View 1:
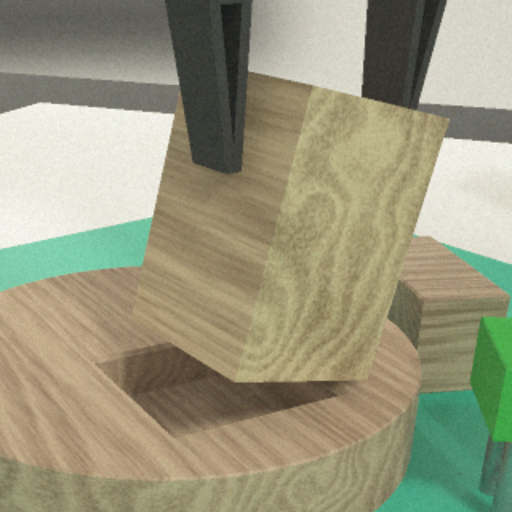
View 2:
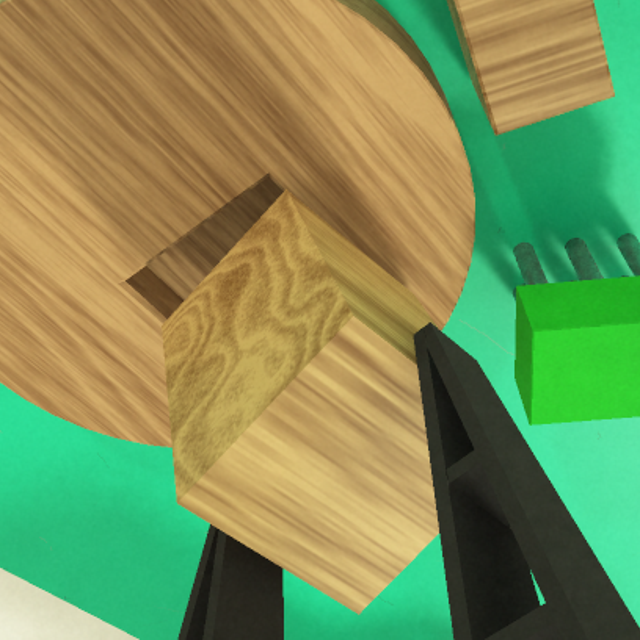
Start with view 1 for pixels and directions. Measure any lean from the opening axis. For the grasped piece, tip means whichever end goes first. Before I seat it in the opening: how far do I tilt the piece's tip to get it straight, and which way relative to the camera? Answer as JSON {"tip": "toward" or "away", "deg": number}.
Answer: {"tip": "away", "deg": 8}

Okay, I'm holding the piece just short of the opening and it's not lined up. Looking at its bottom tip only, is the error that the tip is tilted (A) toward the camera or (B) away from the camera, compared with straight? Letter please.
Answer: A

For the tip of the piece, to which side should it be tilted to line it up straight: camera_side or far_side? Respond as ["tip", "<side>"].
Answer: ["tip", "far_side"]

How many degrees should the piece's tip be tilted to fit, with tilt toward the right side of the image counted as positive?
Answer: 12°

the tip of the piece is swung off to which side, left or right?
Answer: left

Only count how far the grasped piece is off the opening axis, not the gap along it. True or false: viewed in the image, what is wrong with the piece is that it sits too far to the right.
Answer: True

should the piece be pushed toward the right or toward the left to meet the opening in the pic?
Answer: toward the left

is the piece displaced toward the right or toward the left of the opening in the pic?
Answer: toward the right
